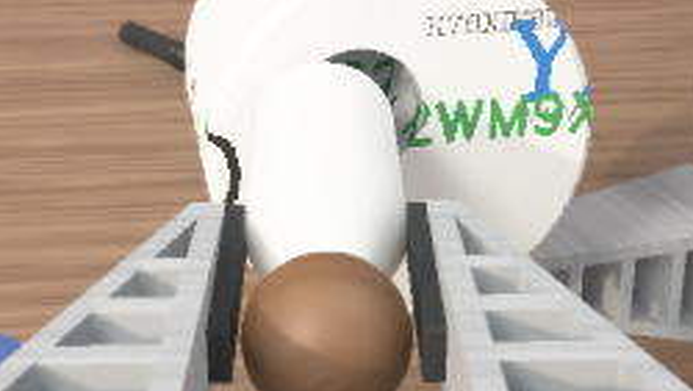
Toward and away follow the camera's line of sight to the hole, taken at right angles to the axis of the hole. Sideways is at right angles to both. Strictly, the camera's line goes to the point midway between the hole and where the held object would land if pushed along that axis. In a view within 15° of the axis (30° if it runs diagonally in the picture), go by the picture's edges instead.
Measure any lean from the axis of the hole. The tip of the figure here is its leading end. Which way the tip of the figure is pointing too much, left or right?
It points too much to the right.
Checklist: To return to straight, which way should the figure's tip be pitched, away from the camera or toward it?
The tip should be pitched 4.5° toward the camera.
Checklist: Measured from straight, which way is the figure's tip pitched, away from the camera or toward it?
The tip is pitched 4.5° away from the camera.
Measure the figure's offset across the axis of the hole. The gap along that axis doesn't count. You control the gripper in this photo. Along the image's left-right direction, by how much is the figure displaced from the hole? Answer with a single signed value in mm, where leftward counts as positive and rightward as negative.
+5.2 mm
